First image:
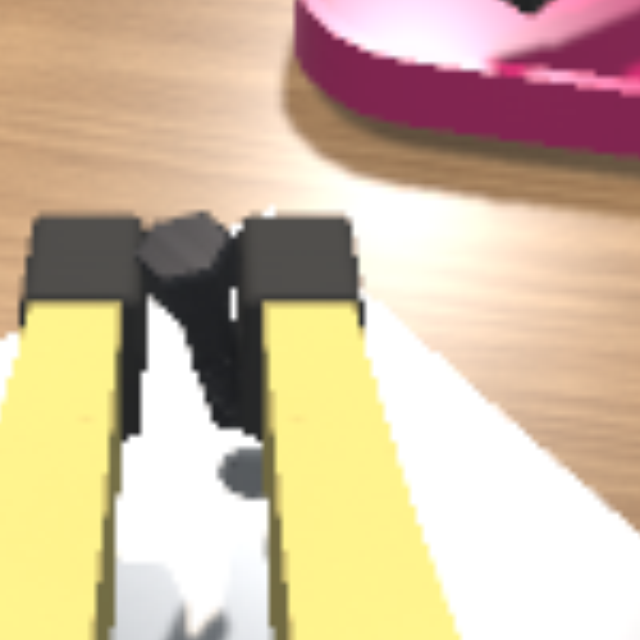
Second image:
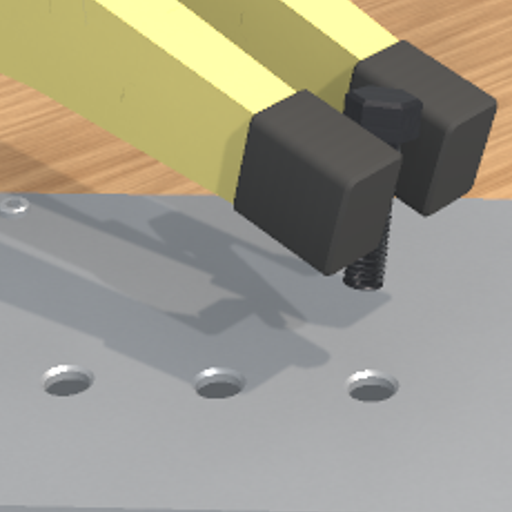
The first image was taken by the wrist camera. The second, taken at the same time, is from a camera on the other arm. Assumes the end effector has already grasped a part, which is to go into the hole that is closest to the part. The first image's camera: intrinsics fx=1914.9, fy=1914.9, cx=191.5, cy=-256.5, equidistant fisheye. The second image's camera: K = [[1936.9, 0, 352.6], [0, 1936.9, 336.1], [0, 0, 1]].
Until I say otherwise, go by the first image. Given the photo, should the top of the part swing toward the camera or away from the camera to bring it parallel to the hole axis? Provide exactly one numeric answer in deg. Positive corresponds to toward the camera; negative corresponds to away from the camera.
-3
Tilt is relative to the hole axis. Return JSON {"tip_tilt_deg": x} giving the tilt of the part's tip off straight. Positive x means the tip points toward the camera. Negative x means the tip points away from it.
{"tip_tilt_deg": -3}
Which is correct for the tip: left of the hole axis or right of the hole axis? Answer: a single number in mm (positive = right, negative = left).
-1.8
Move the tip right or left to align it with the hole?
right
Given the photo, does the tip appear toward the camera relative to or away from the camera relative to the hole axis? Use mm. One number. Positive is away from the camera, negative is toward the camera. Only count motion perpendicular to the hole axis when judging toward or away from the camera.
-2.8
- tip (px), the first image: (236, 412)
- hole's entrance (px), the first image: (252, 472)
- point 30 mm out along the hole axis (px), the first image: (266, 259)
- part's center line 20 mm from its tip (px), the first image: (190, 269)
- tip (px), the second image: (362, 283)
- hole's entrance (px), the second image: (371, 386)
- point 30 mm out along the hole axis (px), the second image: (367, 165)
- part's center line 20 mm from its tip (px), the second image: (381, 121)
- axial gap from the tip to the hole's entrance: 12.5 mm
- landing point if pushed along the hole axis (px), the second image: (364, 371)
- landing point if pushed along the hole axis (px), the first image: (231, 493)
